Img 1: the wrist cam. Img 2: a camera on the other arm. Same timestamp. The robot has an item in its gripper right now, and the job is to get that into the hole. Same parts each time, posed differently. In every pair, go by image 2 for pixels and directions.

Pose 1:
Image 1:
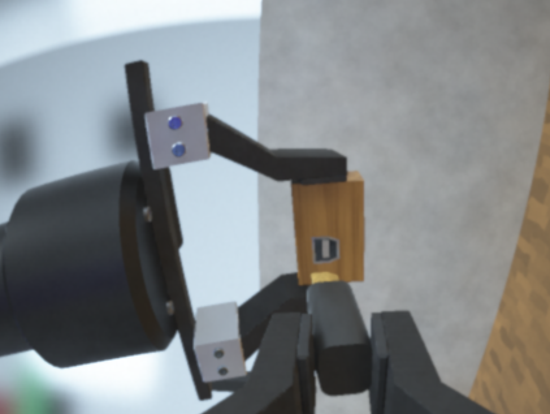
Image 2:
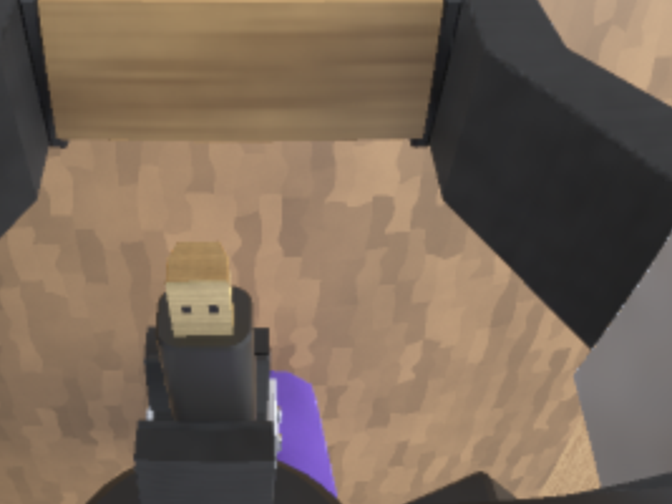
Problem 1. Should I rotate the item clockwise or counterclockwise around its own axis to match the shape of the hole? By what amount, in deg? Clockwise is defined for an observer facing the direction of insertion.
Counterclockwise, 0.4°

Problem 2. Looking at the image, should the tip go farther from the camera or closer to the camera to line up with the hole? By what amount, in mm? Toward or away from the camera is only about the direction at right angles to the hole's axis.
Farther, 1.8 mm

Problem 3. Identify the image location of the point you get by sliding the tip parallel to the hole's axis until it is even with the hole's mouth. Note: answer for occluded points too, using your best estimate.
(191, 95)

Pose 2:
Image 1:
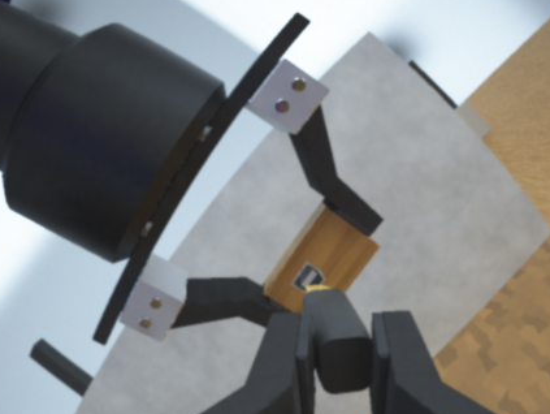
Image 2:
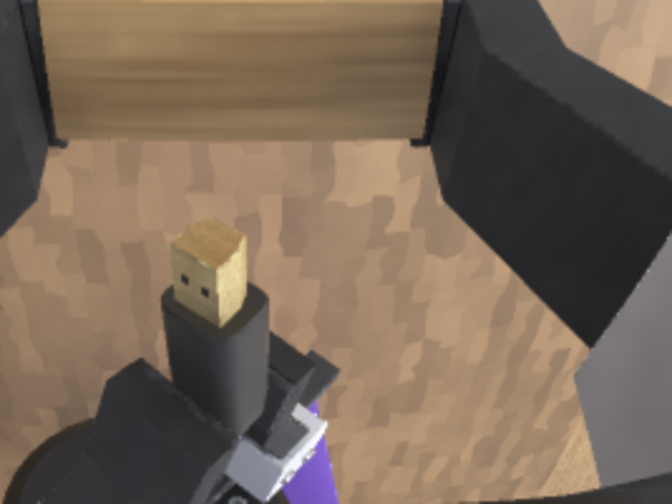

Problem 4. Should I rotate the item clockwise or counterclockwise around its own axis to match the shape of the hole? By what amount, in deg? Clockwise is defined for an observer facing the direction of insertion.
Clockwise, 38.8°

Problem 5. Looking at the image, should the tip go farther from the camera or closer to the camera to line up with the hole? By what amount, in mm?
Farther, 0.4 mm

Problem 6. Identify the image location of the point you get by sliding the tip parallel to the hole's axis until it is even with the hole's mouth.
(207, 87)

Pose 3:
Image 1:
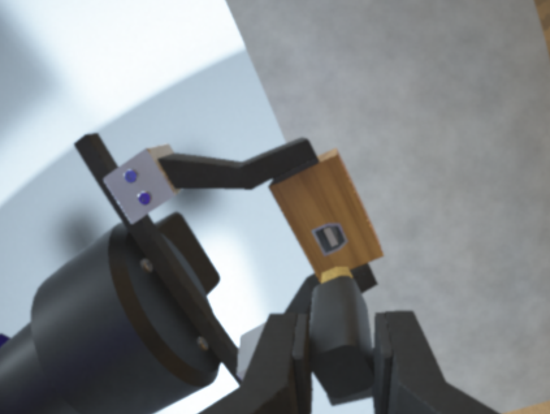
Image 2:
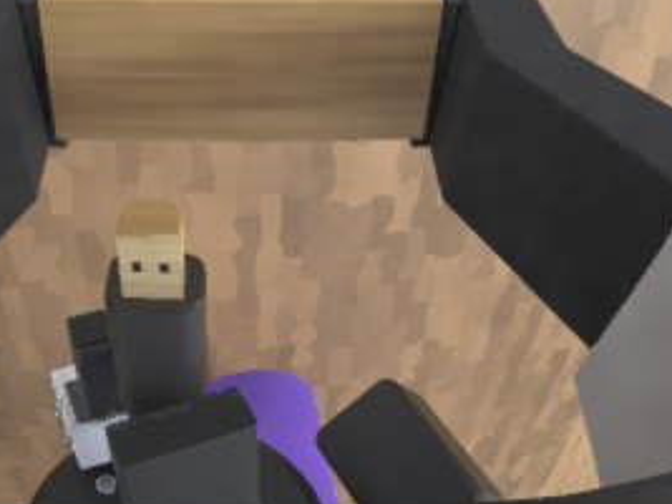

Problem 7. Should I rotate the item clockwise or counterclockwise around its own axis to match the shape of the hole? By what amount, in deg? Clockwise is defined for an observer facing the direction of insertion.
Clockwise, 0.4°

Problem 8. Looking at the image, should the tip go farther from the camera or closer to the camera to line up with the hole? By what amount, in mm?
Closer, 0.7 mm

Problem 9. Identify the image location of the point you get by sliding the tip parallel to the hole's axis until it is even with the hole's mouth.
(140, 85)

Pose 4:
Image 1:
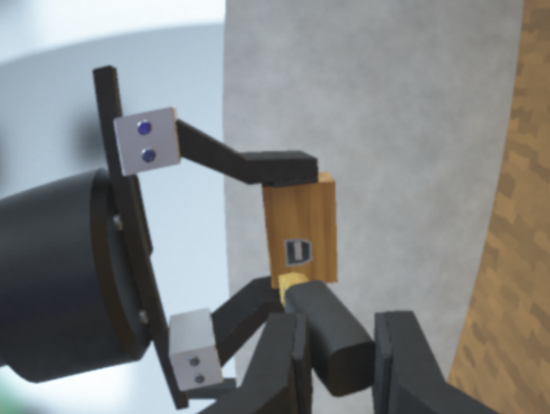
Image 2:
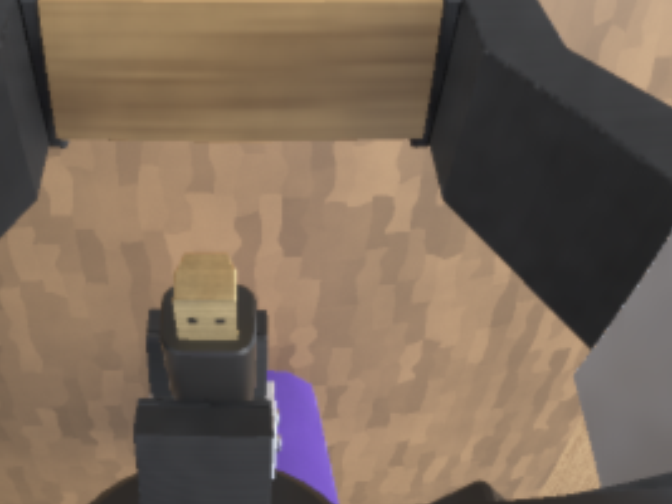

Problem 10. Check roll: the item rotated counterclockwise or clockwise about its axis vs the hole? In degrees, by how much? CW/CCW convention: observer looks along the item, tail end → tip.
0.0°

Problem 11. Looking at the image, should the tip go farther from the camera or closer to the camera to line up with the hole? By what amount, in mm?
Farther, 4.0 mm

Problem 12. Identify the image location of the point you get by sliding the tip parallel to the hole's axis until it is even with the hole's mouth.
(200, 106)

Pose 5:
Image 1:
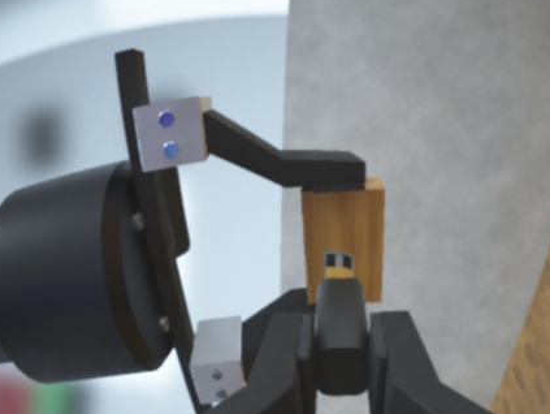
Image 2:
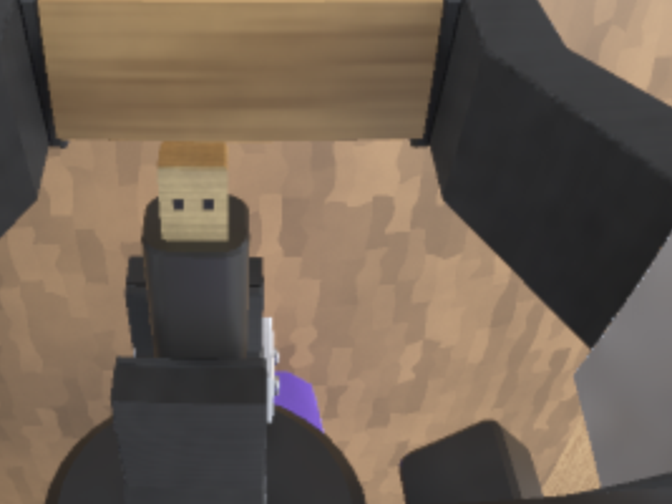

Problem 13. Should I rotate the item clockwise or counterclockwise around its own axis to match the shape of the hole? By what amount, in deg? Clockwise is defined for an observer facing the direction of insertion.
0.0°

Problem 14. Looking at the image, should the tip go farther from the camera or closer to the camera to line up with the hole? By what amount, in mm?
0.0 mm

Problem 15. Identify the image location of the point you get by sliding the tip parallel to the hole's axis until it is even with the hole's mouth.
(191, 85)

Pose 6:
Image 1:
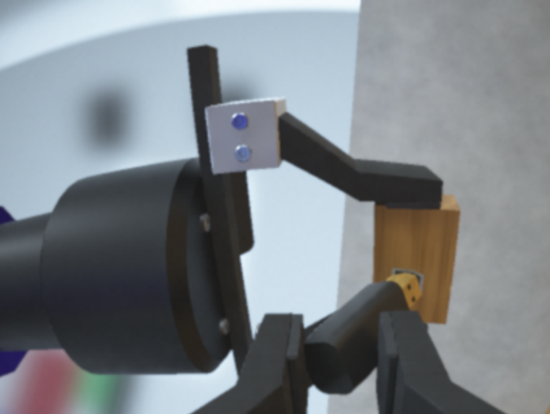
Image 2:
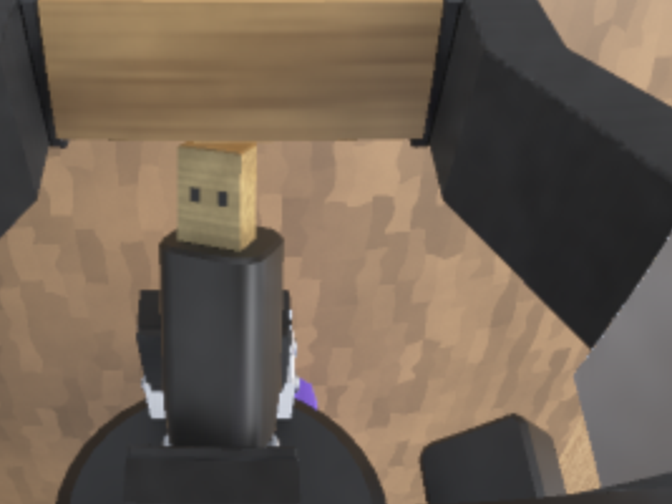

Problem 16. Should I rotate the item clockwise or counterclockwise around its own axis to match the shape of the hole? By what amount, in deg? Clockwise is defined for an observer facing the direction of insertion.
Clockwise, 24.3°

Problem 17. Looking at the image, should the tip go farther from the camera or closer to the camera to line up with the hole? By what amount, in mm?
Farther, 0.2 mm

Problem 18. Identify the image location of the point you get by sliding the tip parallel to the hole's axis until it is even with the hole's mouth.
(221, 86)
